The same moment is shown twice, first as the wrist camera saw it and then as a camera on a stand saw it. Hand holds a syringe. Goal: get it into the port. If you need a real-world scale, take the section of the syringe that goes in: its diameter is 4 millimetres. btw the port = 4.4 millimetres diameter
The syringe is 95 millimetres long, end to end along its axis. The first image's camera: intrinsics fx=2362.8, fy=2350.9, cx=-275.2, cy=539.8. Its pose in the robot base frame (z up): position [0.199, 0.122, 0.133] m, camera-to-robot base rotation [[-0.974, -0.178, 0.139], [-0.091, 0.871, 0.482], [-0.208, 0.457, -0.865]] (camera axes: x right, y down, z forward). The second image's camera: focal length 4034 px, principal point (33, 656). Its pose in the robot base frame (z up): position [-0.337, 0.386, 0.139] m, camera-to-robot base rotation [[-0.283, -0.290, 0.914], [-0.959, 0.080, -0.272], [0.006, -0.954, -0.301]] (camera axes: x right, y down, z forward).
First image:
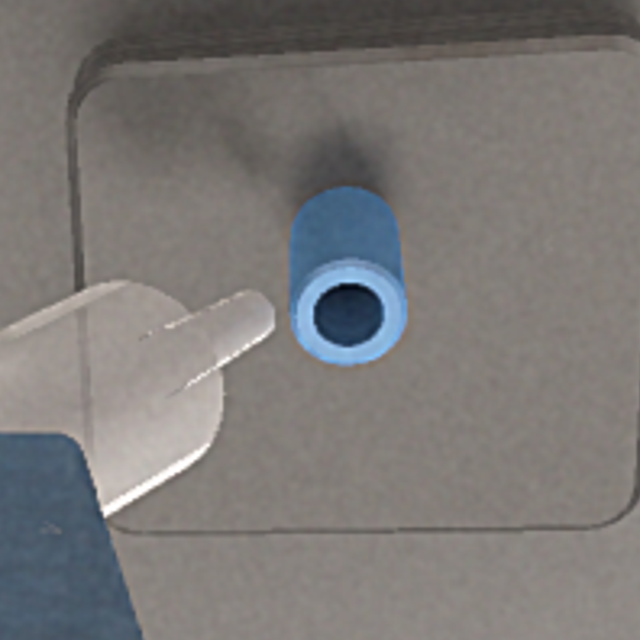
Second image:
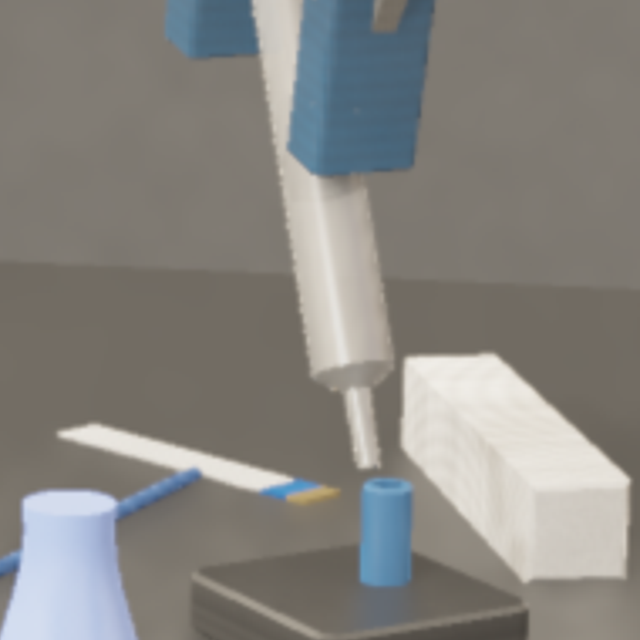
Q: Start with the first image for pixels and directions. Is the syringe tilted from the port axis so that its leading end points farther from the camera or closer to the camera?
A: Farther

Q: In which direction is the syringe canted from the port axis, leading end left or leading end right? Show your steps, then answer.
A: Leading end at (252, 314)
20 mm back along its center line: (82, 407)
If it were straight, that would be at (247, 447)
The difference has a component of 165.5 px left
At about 17.93 px/mm, that's 165.5 / 17.93 = 9.2 mm
Its rear end leans asin(9.2 / 20) = 27° that way, so its leading end points right
Final answer: Right
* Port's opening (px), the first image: (348, 314)
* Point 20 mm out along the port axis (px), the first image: (356, 448)
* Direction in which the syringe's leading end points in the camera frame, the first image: [0.64, -0.33, 0.69]
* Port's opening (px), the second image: (388, 484)
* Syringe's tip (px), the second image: (369, 468)
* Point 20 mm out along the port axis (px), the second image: (392, 348)
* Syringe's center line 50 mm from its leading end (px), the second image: (316, 137)
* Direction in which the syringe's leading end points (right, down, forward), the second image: [0.14, 0.98, -0.16]
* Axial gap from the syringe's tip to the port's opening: 0.9 mm
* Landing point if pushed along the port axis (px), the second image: (369, 474)
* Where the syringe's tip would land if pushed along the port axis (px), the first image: (252, 309)

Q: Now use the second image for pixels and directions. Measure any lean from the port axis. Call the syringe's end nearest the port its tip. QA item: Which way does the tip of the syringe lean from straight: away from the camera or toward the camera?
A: The tip leans 26° toward the camera.
